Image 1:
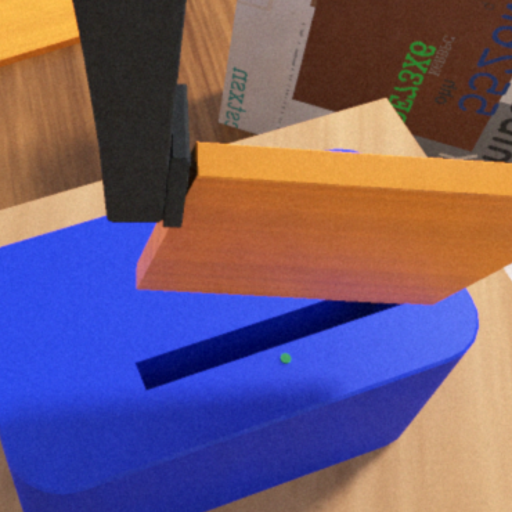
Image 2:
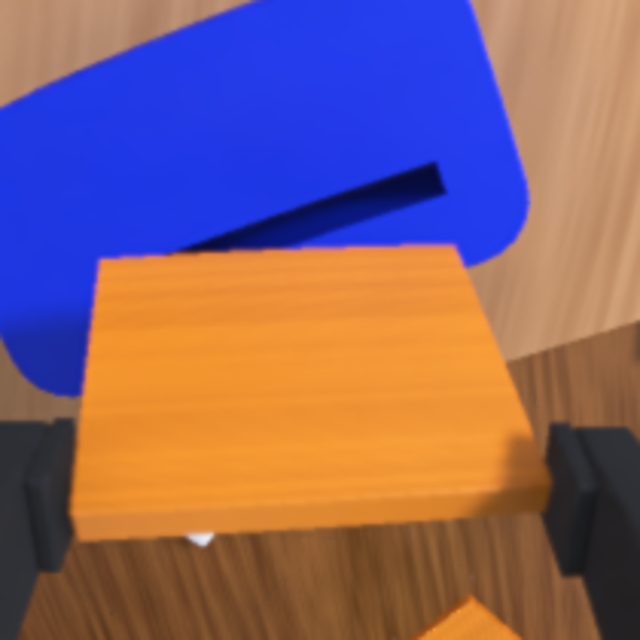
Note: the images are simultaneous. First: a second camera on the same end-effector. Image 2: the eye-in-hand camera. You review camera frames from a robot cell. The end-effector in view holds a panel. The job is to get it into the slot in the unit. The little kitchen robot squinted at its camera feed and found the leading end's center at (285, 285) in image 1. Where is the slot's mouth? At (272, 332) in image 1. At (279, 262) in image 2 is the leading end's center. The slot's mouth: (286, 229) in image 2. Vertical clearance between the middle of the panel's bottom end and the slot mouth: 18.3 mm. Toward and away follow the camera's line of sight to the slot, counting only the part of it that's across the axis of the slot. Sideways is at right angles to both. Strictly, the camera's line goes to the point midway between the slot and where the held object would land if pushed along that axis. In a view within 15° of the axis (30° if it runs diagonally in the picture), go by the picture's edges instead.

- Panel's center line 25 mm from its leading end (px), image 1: (336, 240)
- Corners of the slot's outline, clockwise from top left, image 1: (134, 362), (389, 278), (405, 303), (146, 390)
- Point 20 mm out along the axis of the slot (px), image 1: (289, 280)
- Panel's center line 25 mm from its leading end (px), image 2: (294, 365)
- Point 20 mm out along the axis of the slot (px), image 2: (281, 266)
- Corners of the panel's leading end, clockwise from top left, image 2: (100, 258), (454, 244), (451, 269), (103, 284)
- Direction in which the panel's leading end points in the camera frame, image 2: [-0.10, -0.68, 0.73]
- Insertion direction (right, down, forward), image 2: [0.02, -0.48, 0.88]
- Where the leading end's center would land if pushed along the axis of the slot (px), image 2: (283, 229)
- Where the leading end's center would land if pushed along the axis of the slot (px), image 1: (270, 332)
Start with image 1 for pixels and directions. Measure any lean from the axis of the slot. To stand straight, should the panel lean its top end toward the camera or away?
away
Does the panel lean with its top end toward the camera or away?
toward
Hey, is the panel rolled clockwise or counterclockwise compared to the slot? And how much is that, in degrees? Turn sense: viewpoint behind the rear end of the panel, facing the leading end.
Clockwise, 20°
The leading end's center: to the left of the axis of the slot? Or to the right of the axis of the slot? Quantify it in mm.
Left, 0.4 mm
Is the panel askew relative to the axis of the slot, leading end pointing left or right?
Left
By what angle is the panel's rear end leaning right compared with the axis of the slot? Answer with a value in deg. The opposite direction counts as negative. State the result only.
+11
